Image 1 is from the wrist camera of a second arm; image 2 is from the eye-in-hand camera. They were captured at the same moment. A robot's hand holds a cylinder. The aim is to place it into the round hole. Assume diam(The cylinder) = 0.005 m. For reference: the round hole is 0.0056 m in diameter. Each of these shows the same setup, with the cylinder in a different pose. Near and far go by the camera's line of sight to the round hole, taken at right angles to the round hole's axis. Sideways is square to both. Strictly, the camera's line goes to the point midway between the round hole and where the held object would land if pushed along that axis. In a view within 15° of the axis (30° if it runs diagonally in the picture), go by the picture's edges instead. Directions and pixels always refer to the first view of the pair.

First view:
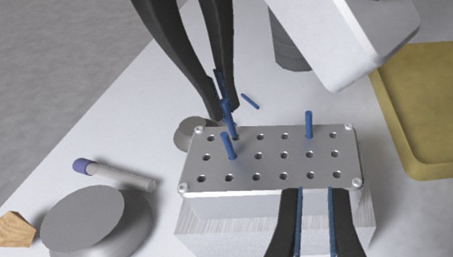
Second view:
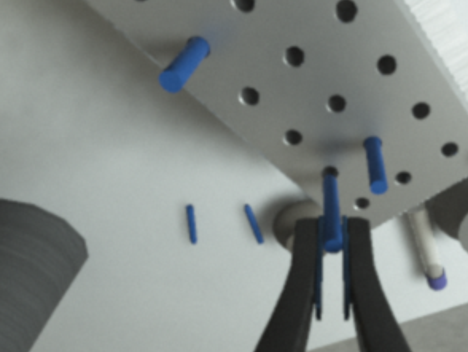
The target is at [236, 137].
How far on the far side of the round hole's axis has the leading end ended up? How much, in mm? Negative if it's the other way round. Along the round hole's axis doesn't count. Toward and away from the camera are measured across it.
1.7
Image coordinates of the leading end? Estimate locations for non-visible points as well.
[234, 136]
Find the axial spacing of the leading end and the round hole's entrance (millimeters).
0.3 mm

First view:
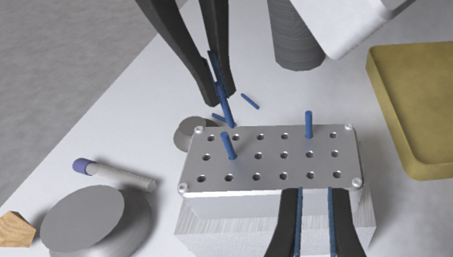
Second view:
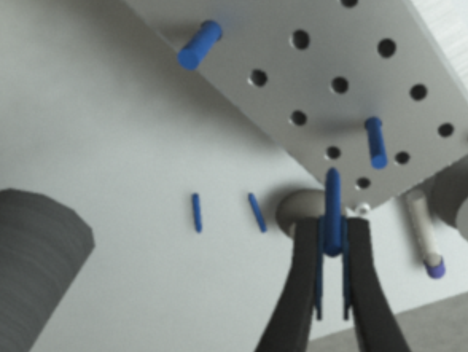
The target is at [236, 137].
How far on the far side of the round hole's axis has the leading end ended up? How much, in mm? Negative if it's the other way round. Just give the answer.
0.0
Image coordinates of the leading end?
[232, 126]
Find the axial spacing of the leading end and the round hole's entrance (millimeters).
11.0 mm

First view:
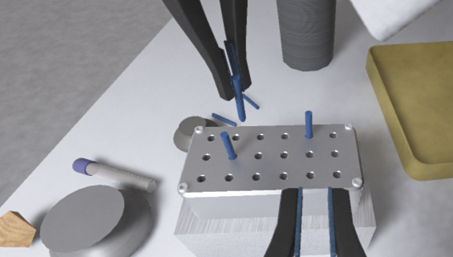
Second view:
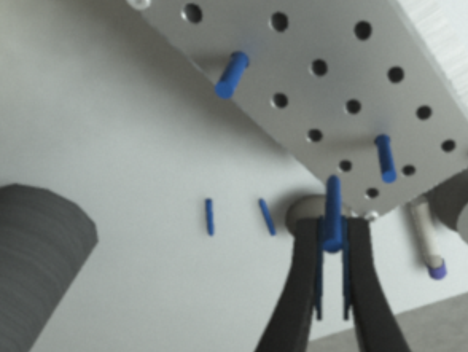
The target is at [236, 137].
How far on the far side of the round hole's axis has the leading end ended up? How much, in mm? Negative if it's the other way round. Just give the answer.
-4.5
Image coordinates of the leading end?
[242, 120]
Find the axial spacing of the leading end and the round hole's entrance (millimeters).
18.5 mm

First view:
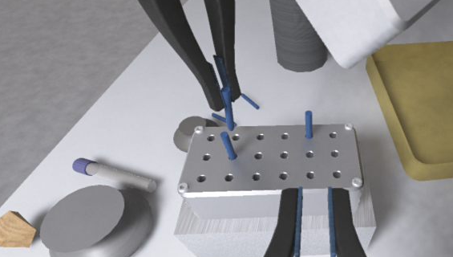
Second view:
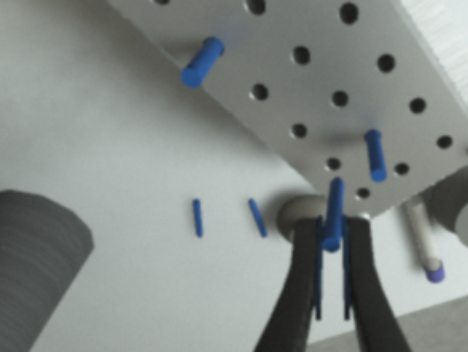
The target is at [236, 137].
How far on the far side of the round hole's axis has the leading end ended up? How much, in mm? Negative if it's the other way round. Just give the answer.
-1.0
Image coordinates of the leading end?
[231, 129]
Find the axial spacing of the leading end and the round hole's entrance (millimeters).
9.9 mm
